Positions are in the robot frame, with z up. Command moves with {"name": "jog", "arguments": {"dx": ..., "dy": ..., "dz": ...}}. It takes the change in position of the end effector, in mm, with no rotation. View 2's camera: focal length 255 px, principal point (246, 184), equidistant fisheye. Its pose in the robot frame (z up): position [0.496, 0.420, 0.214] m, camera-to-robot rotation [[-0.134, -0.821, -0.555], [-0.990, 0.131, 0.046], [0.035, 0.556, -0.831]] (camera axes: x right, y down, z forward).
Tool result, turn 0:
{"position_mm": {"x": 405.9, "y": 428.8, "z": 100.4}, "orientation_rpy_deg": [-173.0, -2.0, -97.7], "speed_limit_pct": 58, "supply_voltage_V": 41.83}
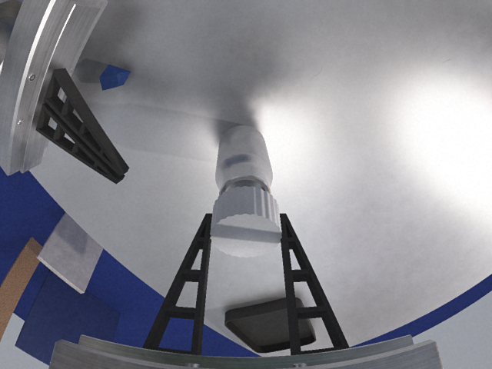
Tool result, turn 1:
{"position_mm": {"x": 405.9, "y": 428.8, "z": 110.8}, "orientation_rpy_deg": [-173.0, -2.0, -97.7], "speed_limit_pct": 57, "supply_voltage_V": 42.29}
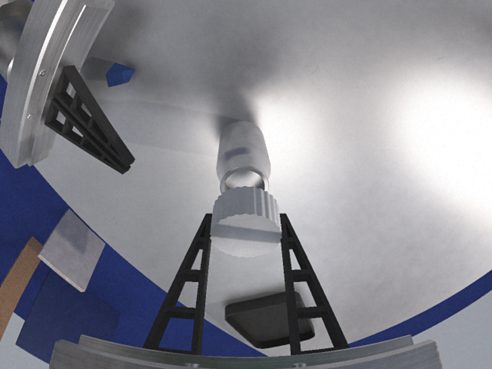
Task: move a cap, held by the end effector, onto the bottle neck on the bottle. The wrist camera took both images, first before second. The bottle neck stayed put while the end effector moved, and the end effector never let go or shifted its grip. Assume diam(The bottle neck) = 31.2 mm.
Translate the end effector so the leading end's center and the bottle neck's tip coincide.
{"name": "jog", "arguments": {"dx": -1.5, "dy": 0.2, "dz": -24.1}}
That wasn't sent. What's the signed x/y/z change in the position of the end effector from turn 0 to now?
{"x": 0.0, "y": 0.0, "z": 10.4}
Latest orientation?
[-173.0, -2.0, -97.7]
